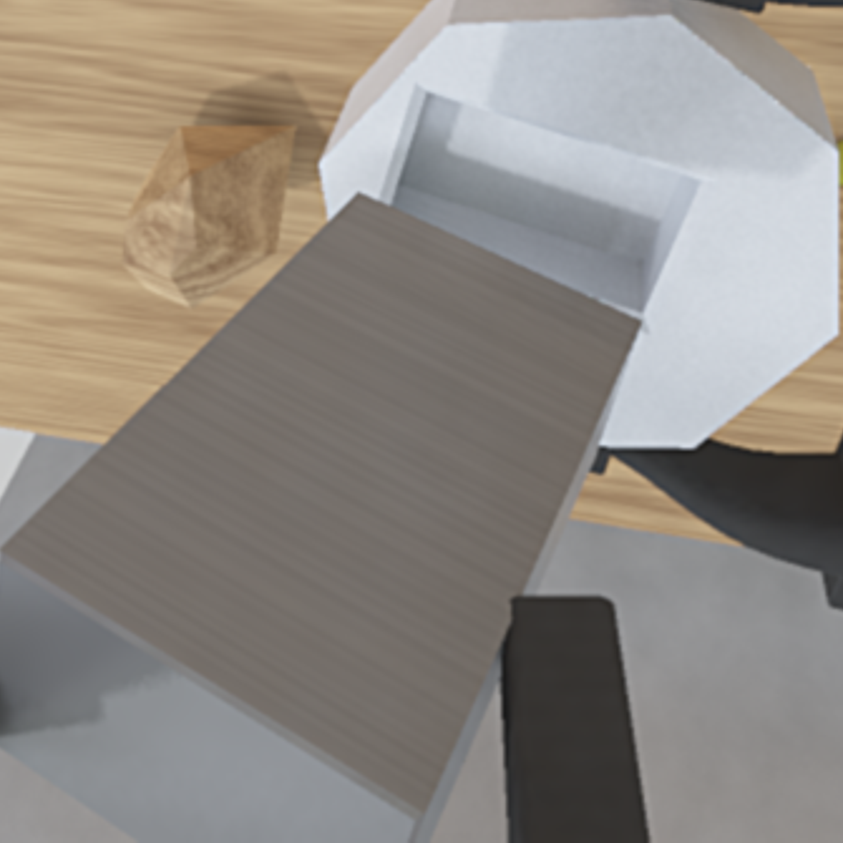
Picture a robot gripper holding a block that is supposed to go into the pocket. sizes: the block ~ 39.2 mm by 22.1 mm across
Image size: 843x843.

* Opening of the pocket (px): (536, 212)
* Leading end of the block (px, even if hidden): (476, 321)
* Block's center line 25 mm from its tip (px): (393, 444)
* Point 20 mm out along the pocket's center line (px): (526, 295)
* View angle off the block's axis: 39.5 deg
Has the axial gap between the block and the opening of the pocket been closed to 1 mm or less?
No
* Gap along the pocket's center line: 30 mm
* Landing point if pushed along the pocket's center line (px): (499, 192)
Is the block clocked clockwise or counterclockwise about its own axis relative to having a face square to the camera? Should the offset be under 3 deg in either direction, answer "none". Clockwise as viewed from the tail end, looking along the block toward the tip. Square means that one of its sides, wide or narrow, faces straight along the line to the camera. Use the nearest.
Counterclockwise
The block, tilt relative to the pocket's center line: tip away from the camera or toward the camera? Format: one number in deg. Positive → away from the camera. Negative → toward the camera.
+2.8
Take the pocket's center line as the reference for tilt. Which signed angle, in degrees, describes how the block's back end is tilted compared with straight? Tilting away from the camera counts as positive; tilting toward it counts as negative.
-2.8°
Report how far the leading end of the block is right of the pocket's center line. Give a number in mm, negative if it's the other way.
-6
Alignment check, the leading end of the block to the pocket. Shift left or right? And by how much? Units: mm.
6 mm right
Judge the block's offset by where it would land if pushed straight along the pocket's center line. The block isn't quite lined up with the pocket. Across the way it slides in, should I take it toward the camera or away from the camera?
away
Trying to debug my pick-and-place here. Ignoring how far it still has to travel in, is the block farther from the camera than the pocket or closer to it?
Closer
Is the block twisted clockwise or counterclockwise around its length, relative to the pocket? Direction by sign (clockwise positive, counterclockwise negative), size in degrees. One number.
-3.4
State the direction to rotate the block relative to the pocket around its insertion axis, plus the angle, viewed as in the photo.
clockwise, 3.4°
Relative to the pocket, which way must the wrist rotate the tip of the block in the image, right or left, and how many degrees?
Left, 15.2 degrees
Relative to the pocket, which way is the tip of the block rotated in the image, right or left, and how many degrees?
Right, 15.2 degrees
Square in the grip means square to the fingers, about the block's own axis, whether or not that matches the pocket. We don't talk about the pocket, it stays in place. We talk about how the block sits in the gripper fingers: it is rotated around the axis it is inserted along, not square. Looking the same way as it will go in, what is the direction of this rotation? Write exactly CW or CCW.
CW
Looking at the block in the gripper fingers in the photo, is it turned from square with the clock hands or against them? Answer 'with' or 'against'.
with
